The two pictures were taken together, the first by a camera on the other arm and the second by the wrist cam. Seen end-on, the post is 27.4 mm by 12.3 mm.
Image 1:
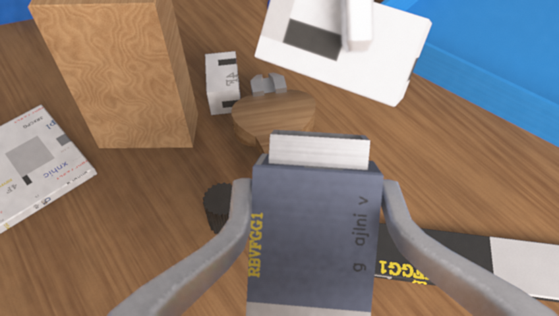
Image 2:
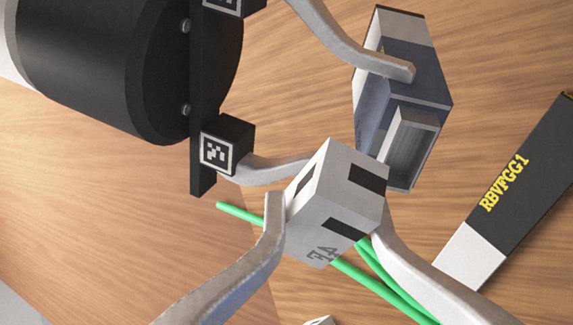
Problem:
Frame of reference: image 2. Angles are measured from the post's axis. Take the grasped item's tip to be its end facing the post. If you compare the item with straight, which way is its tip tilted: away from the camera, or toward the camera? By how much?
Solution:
Toward the camera, 11 degrees
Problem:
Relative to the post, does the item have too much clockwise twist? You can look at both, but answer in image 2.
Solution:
Yes.
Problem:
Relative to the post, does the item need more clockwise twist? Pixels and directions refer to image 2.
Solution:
No.
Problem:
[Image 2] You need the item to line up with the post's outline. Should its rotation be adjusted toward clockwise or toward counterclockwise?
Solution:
It should be adjusted toward counterclockwise.
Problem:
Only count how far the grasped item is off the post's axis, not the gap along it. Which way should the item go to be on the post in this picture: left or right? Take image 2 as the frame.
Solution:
right
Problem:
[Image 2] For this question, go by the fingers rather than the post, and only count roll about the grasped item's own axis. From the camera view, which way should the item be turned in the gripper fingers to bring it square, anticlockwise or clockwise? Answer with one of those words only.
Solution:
anticlockwise
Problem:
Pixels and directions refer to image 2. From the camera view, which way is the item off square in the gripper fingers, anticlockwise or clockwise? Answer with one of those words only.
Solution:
clockwise
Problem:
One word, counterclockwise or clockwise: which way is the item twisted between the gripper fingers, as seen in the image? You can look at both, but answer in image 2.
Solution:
clockwise
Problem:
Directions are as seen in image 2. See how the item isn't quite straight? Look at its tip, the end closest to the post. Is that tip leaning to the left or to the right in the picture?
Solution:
Right
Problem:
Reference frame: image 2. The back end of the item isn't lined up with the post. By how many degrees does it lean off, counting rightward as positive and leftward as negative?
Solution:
-12°
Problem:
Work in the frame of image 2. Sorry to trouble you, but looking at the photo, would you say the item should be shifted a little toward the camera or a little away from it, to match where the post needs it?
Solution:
away
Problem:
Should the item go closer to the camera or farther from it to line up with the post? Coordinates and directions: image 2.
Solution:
Farther
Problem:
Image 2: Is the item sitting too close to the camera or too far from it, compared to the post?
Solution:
Too close
